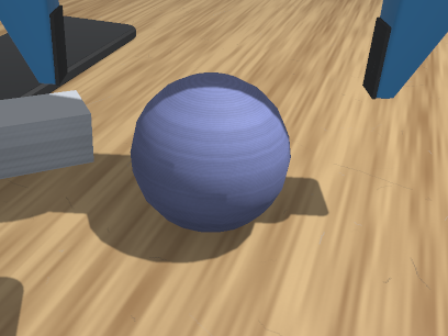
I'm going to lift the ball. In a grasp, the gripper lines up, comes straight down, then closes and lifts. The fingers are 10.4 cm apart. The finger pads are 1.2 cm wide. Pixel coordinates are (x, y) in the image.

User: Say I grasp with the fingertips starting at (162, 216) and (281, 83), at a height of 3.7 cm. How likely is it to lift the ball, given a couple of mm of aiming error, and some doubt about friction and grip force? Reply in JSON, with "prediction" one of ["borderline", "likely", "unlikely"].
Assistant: {"prediction": "borderline"}
